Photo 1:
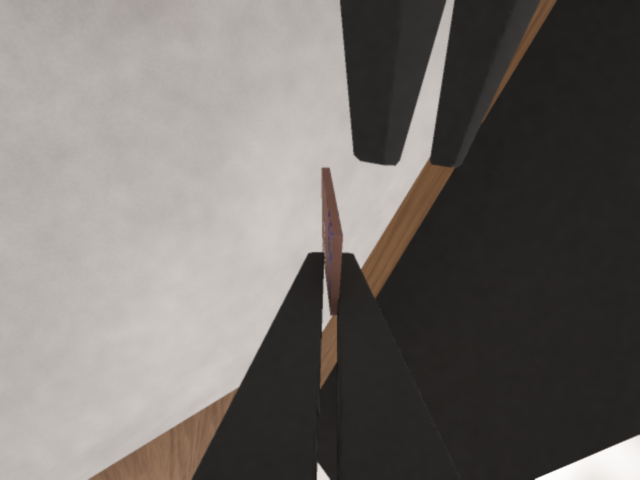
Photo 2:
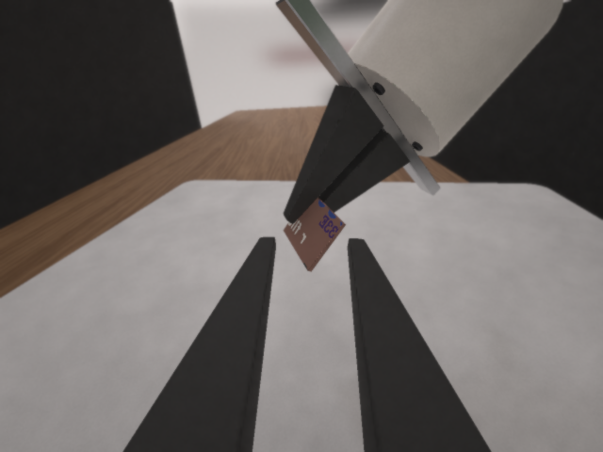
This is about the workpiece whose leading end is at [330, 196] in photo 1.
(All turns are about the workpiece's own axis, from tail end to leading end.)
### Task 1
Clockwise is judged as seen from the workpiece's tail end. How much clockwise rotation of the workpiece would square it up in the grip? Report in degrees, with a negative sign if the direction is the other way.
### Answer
-7

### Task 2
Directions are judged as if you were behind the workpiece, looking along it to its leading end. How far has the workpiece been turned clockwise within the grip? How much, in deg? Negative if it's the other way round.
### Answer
7

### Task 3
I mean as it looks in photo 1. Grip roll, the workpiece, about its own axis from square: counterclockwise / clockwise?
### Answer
counterclockwise
